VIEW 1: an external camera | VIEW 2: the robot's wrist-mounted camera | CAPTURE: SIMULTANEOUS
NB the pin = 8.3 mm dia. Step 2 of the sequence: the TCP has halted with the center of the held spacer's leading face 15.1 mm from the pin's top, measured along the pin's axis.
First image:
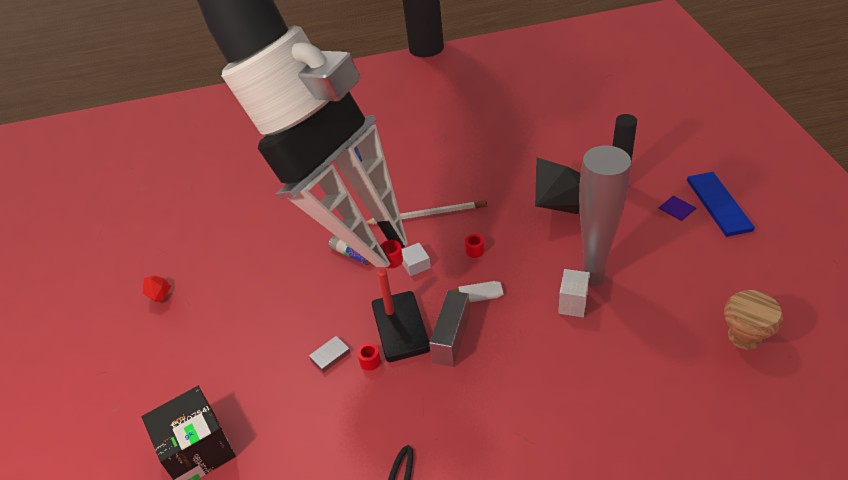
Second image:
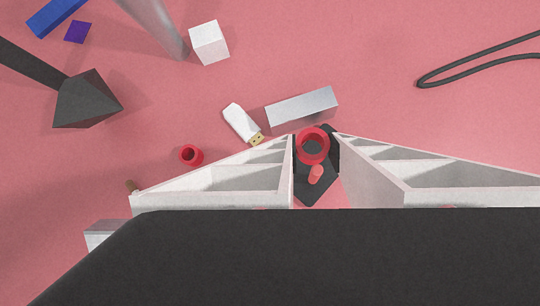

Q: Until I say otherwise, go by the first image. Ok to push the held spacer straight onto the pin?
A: Not yet. Shift the held spacer 11 mm left and 4 mm away from the camera. Then guide it straight on.
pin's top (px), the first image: (382, 271)
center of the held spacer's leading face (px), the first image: (392, 260)
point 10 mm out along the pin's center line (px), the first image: (380, 263)
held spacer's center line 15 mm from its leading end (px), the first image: (390, 248)
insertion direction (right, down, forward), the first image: [0.09, 0.70, 0.71]
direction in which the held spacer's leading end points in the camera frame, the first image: [0.09, 0.70, 0.71]
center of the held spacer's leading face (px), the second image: (311, 149)
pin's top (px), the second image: (317, 169)
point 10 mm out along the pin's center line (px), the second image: (318, 167)
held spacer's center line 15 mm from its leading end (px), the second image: (312, 143)
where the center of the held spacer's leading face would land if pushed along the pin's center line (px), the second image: (310, 154)
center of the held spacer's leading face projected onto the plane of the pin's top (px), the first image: (394, 272)
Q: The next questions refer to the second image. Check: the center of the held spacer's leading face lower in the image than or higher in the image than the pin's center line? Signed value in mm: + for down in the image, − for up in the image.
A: -10
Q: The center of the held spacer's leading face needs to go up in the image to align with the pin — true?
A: no
